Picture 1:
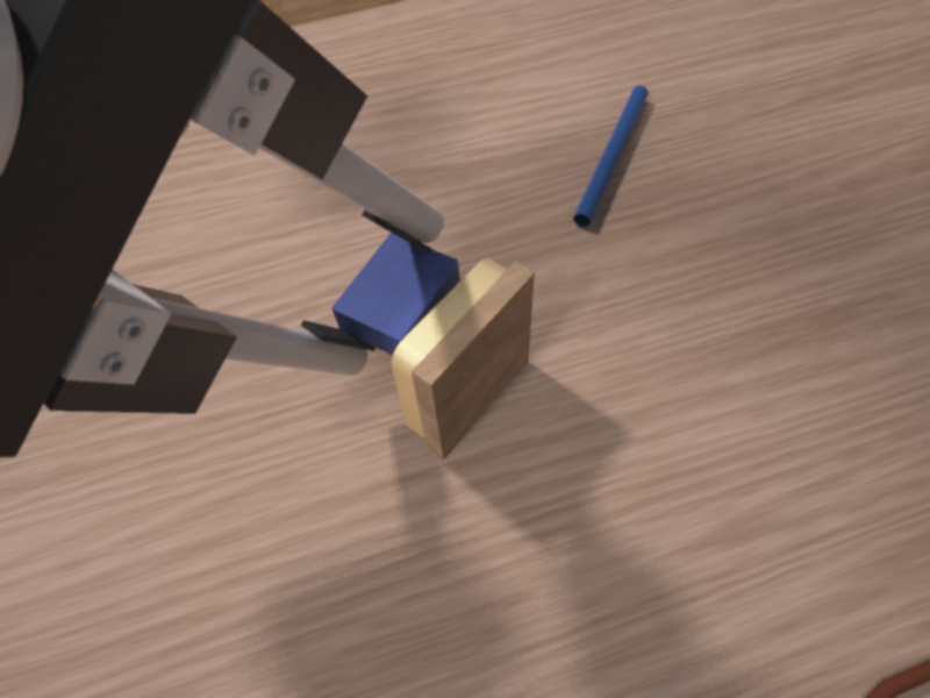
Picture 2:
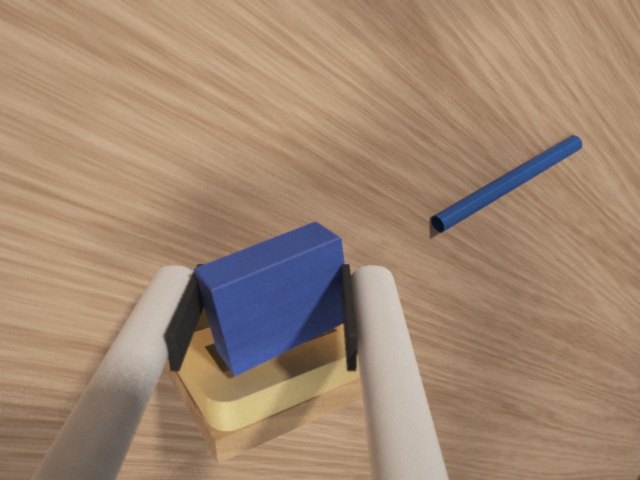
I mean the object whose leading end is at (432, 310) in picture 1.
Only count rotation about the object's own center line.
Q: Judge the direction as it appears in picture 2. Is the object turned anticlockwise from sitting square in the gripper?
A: Yes

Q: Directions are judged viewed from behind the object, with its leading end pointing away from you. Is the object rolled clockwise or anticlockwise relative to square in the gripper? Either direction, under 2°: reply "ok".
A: Anticlockwise

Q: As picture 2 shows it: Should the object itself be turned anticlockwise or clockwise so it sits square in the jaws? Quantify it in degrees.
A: 31° clockwise

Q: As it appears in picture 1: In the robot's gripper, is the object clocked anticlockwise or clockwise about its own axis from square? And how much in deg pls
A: 31° clockwise

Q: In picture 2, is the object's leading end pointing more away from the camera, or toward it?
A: Away
